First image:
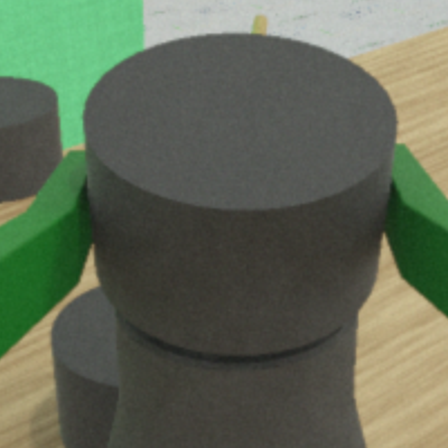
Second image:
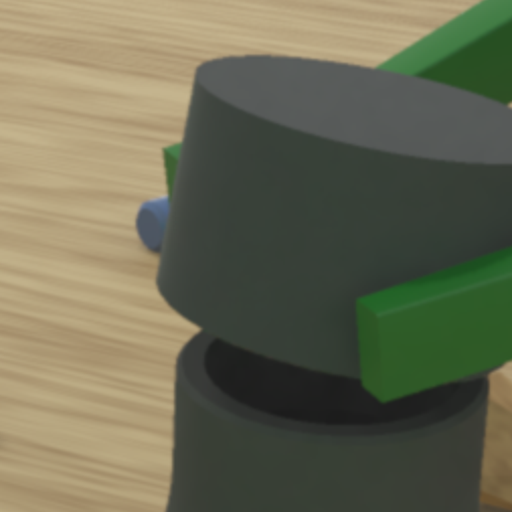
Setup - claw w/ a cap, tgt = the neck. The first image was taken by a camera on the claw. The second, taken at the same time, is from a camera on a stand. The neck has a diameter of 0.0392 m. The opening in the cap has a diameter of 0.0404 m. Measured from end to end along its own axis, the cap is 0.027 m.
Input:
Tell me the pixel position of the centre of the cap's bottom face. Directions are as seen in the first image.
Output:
(236, 253)
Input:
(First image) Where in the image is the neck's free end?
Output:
(236, 293)
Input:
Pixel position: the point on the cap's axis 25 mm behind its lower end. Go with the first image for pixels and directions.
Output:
(240, 121)
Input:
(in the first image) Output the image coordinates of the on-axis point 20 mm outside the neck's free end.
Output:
(236, 182)
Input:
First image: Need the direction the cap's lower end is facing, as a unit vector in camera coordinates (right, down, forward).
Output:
[-0.03, 0.77, 0.64]
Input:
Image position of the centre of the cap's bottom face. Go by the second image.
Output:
(332, 313)
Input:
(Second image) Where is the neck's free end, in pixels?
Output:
(332, 365)
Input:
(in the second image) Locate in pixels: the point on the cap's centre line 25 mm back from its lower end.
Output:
(374, 119)
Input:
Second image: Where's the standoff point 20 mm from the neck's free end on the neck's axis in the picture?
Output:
(341, 217)
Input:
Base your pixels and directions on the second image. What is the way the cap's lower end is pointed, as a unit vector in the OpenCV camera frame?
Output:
[-0.17, 0.94, 0.31]
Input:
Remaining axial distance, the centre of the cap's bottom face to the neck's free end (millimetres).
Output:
7.2 mm
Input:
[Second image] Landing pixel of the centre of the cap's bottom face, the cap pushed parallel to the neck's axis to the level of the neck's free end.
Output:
(329, 365)
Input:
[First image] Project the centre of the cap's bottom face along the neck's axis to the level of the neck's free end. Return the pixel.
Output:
(236, 292)
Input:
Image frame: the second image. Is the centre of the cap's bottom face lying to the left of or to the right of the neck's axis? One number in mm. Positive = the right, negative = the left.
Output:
-0.3
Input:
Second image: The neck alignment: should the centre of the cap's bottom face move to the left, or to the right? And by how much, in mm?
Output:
Right, 0.3 mm
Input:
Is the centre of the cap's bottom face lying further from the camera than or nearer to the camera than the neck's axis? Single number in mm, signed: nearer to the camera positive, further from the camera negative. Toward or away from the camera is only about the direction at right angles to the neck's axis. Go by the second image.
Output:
0.2
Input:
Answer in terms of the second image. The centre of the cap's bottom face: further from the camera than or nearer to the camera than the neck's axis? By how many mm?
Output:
Nearer, 0.2 mm
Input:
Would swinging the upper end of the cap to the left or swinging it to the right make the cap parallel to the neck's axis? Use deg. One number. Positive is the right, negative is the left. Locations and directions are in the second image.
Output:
-8.2
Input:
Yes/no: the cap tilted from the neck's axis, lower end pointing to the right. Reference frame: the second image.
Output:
No
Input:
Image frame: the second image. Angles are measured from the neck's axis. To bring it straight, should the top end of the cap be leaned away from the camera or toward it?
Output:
Lean it 6.5 degrees toward the camera.
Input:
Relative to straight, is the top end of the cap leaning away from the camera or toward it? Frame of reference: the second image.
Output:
It leans 6.5 degrees away from the camera.
